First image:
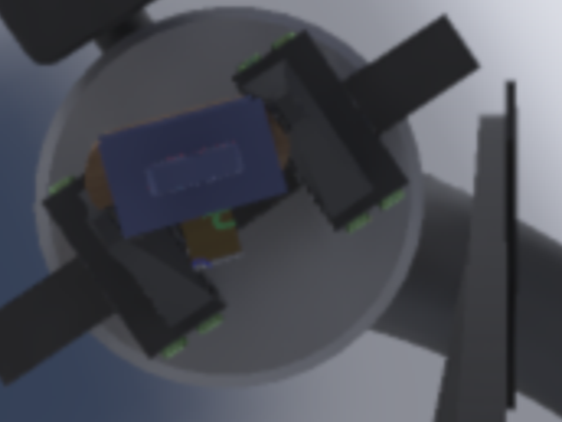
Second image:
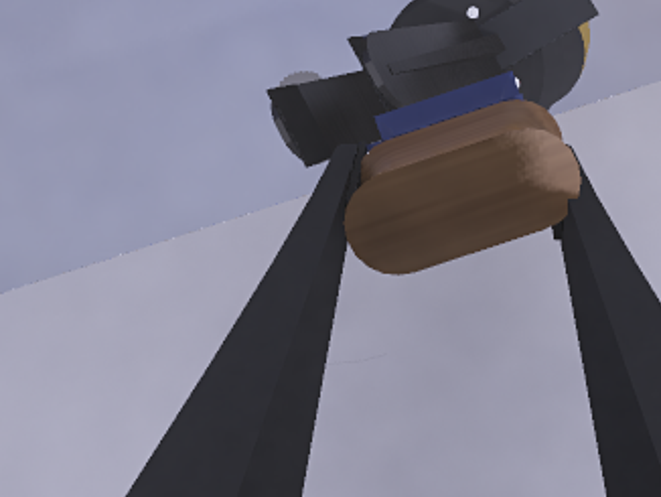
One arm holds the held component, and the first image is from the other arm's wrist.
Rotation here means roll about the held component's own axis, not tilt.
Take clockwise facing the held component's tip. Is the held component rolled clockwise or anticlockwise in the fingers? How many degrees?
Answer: 18 degrees clockwise
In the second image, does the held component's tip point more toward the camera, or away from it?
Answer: away
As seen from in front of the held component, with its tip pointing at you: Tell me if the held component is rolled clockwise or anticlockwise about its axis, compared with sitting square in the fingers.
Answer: clockwise
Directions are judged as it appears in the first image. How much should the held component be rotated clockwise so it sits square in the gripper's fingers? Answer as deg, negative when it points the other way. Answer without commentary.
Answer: -18
